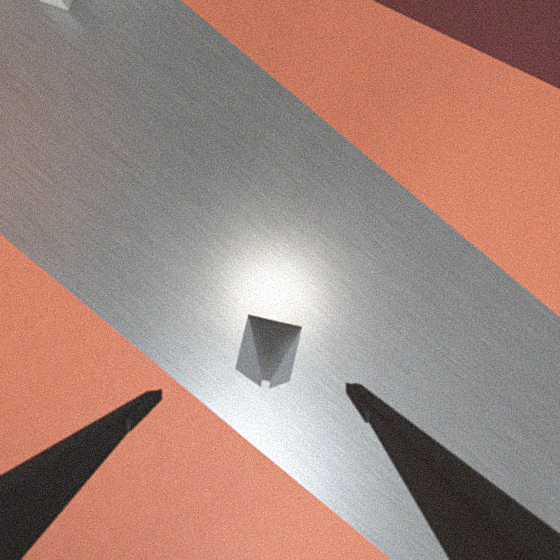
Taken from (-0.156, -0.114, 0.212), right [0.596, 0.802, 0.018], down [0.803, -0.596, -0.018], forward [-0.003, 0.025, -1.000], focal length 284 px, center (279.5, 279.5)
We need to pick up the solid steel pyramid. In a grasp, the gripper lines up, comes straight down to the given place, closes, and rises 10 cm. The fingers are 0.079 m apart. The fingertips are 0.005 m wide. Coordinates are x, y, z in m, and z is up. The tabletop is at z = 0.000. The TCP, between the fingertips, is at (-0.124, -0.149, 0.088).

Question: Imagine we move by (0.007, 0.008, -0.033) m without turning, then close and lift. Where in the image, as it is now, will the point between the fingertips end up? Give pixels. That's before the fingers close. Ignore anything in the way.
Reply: (277, 369)

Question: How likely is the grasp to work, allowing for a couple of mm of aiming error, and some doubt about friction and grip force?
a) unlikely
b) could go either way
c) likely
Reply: c
